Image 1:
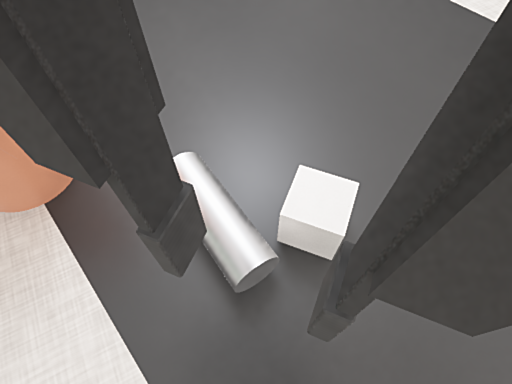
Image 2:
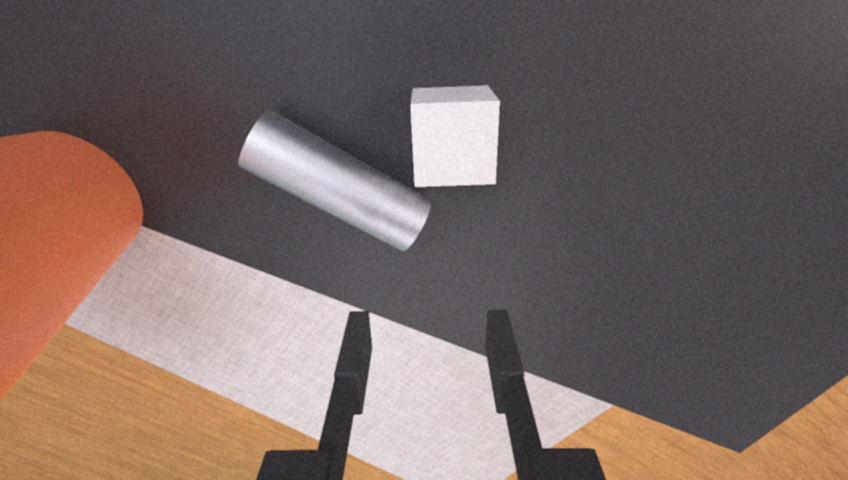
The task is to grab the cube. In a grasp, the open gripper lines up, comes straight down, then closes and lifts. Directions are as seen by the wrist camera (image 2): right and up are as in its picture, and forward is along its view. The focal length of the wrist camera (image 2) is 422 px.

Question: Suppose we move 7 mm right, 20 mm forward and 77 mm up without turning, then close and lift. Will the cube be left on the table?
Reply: No.

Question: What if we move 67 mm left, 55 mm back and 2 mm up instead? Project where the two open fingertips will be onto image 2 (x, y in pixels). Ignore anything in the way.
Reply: (58, 371) and (236, 369)

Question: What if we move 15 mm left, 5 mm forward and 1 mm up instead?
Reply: (332, 325) and (443, 324)
